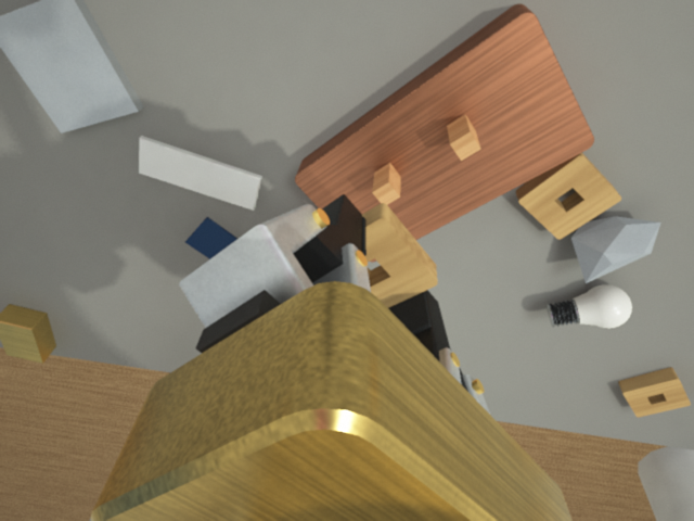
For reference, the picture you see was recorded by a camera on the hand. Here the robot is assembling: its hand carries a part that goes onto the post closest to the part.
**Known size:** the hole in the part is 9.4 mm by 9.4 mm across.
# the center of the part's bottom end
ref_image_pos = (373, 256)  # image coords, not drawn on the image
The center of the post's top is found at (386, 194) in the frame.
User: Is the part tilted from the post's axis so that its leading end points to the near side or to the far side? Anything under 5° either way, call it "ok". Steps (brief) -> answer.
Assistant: Leading end at (373, 256)
10 mm back along its center line: (371, 274)
If it were straight, that would be at (371, 274)
The difference has a component of 0.0 px to the far side
At about 2.24 px/mm, that's 0.0 / 2.24 = 0.0 mm
Its tail end leans asin(0.0 / 10) = 0° that way
Answer: ok

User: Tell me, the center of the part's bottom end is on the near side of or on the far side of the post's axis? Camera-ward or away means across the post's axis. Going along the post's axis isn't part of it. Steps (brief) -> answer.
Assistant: Leading end at (373, 256), post at (386, 194)
Gap along the axis ≈ 39.8 mm
Pushed straight on, it lands at (378, 197)
Its miss has a component of 3.3 px to the far side
Scale that way ≈ 2.06 px/mm
Offset = 3.3 / 2.06 = 1.6 mm
Answer: Far side

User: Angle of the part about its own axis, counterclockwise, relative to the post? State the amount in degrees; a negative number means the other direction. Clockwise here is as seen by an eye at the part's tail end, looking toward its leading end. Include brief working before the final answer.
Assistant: Across its leading end, its midline runs from (337, 275) to (412, 235)
Matched to the post, that would run from (337, 275) to (412, 235)
So it's rolled about 0°
Answer: 0

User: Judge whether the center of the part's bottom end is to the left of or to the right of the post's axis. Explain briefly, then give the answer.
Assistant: Leading end at (373, 256), post at (386, 194)
Gap along the axis ≈ 39.8 mm
Pushed straight on, it lands at (378, 197)
Its miss has a component of 7.0 px left
Scale that way ≈ 2.38 px/mm
Offset = 7.0 / 2.38 = 2.9 mm
Answer: Left

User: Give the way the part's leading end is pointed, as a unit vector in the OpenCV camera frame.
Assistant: [0.11, -0.63, 0.77]

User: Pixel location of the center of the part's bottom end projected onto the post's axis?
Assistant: (381, 253)
